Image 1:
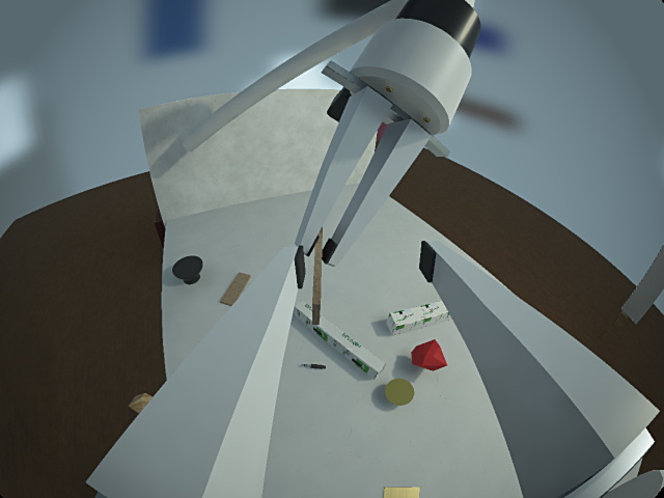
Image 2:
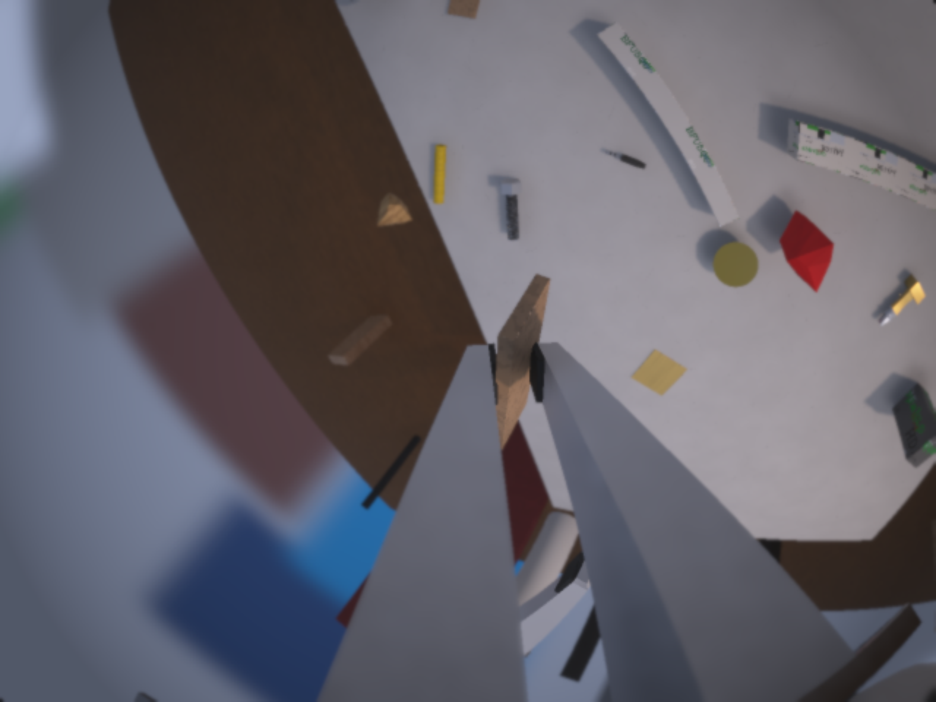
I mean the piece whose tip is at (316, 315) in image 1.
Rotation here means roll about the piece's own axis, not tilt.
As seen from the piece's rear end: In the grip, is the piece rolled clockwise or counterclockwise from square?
clockwise
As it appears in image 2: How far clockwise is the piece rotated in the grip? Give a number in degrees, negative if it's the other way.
+30.0
